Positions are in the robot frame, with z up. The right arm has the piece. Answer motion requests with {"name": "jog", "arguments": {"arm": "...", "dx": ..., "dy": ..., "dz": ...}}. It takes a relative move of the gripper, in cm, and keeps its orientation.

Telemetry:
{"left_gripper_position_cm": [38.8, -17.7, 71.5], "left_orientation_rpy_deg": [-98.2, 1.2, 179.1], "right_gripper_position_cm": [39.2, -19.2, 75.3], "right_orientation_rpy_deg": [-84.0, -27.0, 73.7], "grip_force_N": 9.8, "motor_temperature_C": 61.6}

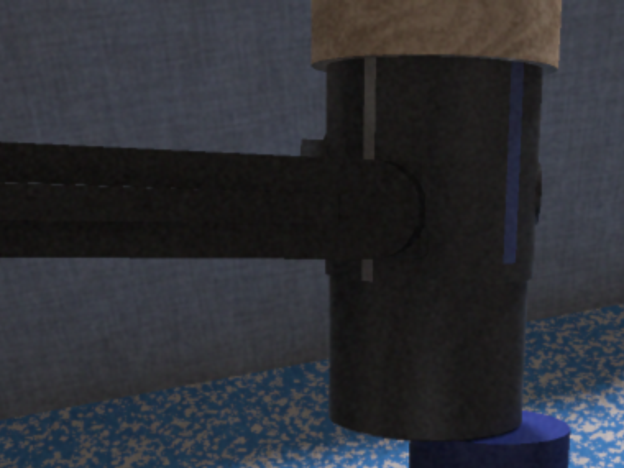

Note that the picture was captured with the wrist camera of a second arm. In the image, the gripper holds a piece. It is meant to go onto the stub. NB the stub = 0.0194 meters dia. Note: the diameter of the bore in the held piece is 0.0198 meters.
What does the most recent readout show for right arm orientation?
[-84.0, -27.0, 73.7]
